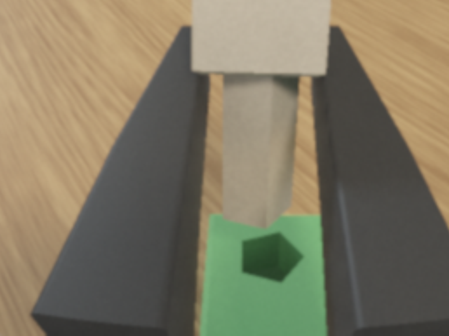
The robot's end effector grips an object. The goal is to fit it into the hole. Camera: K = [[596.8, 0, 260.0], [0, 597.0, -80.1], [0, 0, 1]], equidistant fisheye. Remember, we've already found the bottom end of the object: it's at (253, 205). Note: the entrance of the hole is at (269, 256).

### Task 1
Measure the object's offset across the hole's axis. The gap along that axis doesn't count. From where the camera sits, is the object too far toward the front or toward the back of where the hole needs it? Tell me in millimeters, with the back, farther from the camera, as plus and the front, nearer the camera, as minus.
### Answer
-4.1 mm

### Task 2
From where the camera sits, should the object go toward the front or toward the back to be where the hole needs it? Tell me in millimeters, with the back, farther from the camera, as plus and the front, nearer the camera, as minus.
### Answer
+4.1 mm

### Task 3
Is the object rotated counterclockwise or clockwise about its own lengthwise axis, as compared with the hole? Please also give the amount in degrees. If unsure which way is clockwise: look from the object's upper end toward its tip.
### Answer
0°

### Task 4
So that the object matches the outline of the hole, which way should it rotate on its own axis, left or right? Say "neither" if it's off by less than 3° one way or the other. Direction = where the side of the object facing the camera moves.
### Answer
neither

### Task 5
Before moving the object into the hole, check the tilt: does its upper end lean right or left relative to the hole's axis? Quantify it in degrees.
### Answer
right, 1°

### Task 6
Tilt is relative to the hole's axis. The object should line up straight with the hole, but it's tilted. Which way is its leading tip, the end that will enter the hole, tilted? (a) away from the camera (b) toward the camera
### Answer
b

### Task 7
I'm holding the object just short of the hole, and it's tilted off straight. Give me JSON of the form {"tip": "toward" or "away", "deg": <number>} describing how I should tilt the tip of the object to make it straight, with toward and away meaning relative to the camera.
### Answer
{"tip": "away", "deg": 9}

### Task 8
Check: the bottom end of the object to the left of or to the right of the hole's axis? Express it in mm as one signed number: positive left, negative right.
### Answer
3.4
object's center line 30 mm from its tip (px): (258, 62)
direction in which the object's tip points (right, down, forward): [-0.03, 0.97, 0.22]
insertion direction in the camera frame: [-0.01, 0.93, 0.37]
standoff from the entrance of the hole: 21.9 mm
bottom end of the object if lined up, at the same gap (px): (272, 190)
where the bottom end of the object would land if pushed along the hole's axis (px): (253, 271)
